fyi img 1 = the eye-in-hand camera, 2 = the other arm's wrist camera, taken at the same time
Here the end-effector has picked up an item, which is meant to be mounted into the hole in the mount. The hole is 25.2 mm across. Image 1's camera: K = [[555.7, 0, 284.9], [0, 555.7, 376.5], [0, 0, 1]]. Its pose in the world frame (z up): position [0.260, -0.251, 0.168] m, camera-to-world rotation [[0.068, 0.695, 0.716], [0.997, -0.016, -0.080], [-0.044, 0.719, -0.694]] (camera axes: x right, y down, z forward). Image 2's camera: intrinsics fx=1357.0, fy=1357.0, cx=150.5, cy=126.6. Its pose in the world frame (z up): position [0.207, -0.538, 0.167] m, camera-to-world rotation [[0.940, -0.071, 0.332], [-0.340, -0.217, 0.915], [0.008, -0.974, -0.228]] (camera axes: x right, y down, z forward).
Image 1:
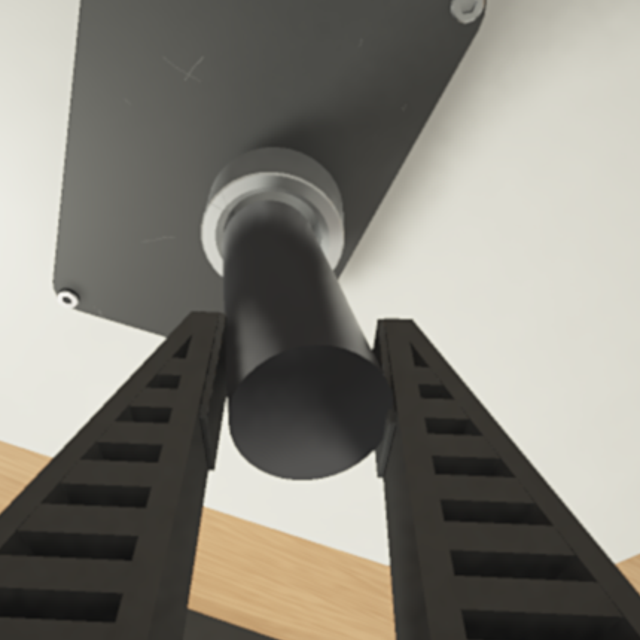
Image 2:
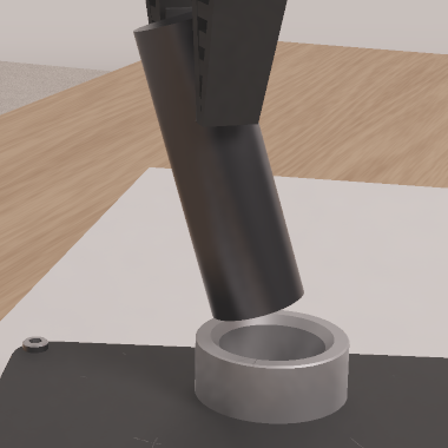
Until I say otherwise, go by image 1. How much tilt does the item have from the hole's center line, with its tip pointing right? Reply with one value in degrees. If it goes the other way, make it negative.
-7
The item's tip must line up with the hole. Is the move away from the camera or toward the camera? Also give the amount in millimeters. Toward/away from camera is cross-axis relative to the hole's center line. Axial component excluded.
3.8 mm away
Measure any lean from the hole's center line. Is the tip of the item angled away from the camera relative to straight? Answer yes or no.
yes
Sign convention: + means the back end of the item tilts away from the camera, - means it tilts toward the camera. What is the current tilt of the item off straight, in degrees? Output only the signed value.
-15
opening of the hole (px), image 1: (272, 241)
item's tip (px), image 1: (268, 247)
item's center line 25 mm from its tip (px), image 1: (279, 288)
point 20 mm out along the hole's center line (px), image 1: (267, 289)
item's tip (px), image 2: (258, 302)
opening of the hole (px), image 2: (272, 336)
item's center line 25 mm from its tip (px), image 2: (230, 201)
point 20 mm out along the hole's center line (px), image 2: (274, 255)
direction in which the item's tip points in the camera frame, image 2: [0.27, 0.95, 0.14]
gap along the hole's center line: 8.9 mm
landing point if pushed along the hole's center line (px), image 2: (257, 338)
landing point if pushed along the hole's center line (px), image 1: (271, 227)
